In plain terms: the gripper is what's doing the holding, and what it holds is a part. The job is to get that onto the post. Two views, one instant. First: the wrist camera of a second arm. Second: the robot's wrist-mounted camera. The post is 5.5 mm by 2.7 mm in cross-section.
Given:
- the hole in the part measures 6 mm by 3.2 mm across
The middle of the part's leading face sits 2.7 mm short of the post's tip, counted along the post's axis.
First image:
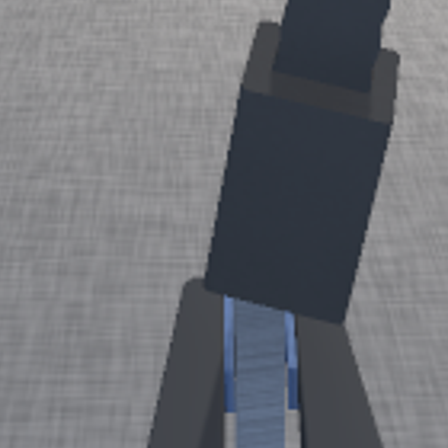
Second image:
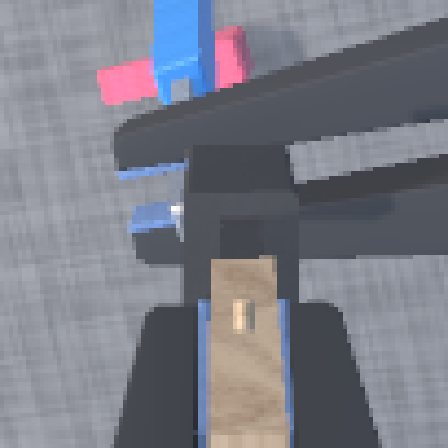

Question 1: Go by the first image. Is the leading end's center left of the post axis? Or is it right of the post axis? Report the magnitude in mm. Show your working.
Leading end at (280, 267), post at (257, 242)
Gap along the axis ≈ 2.7 mm
Pushed straight on, it lands at (280, 287)
Its miss has a component of 22.5 px right
Scale that way ≈ 9.36 px/mm
Offset = 22.5 / 9.36 = 2.4 mm
Final answer: 2.4 mm right

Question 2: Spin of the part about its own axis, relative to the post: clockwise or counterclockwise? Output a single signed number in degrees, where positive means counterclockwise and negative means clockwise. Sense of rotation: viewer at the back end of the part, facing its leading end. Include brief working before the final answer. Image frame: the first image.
Across its leading end, its midline runs from (212, 249) to (349, 284)
Matched to the post, that would run from (211, 266) to (348, 268)
So it's rolled about 18° clockwise
Final answer: -18

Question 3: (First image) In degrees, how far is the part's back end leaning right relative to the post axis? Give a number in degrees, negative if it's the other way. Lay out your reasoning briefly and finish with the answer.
Leading end at (280, 267)
30 mm back along its center line: (332, 24)
If it were straight, that would be at (279, 20)
The difference has a component of 53.2 px right
At about 10.5 px/mm, that's 53.2 / 10.5 = 5.1 mm
Its back end leans asin(5.1 / 30) = 10° that way, so its leading end points left
Final answer: 10

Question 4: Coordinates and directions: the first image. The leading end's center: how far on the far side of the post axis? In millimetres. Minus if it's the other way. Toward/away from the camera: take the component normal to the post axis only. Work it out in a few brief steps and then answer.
The first image: leading end at (280, 267), post at (257, 242)
The second image: leading end at (238, 208), post at (188, 228)
Let g be the gap along the axis, d the offset away from the first image's camera, and s the offset to the right in the first image
s ≈ 2.4 mm
In the first image it looks -2.4 mm out along the axis: 0.73 g + 0.69 d - 0.01 s = -2.4
In the second image it looks 5.9 mm across the axis (right is positive): -0.99 d - 0.16 s = 5.9
Solving: g = 2.7 mm, d = -6.3 mm
Final answer: -6.3
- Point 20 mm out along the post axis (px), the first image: (255, 90)
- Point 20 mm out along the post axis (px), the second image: (189, 307)
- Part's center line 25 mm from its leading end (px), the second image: (240, 266)
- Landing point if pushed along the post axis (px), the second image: (237, 199)

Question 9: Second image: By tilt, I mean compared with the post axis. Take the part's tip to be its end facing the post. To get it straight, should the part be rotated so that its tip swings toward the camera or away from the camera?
Toward the camera

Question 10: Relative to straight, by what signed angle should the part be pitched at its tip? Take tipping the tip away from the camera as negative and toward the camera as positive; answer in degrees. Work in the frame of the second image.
+10°
